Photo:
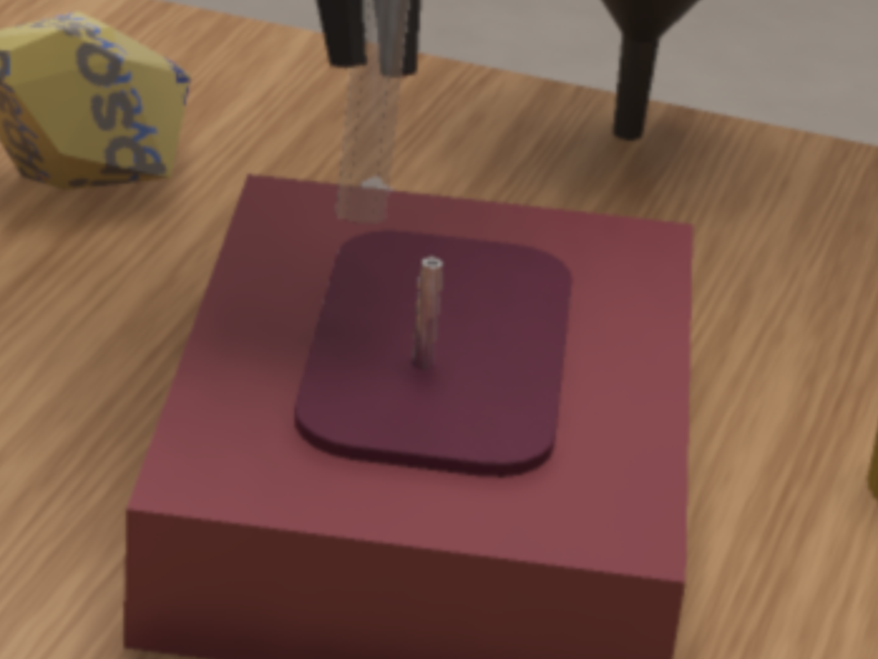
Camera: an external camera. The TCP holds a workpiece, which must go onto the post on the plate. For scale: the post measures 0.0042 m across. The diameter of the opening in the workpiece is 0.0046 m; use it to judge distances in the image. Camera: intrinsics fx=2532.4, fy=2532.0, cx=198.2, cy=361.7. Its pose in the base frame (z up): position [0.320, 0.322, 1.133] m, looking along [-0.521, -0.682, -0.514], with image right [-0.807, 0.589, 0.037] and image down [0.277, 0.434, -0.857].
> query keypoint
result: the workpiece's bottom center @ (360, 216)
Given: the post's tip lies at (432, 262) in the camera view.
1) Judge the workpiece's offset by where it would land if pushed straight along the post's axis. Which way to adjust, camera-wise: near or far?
Near.

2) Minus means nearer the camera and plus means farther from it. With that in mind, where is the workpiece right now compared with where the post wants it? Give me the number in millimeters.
+13 mm

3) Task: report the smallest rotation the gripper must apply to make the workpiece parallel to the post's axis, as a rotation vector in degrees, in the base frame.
[-7, 8, 0]

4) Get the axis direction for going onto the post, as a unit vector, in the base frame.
[0.00, 0.00, -1.00]

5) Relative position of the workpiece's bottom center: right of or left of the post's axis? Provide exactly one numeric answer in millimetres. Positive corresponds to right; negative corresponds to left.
-13

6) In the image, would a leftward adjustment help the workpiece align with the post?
No

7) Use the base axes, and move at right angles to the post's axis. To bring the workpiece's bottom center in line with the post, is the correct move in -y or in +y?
+y

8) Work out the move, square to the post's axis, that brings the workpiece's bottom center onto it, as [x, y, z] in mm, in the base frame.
[-0.7, 18.5, 0.0]

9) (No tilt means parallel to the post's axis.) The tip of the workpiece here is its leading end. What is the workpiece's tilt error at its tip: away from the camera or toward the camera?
The tip is off by 10° toward the camera.

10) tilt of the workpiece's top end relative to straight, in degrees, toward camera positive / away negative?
-10°
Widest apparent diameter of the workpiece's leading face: 50 px
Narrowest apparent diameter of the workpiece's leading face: 15 px
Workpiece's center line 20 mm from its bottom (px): (372, 105)
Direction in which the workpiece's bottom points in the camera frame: [-0.08, 0.93, 0.35]
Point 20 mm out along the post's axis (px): (442, 156)
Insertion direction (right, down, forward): [-0.04, 0.86, 0.51]
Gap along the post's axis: 1 mm
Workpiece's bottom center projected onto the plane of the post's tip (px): (360, 220)
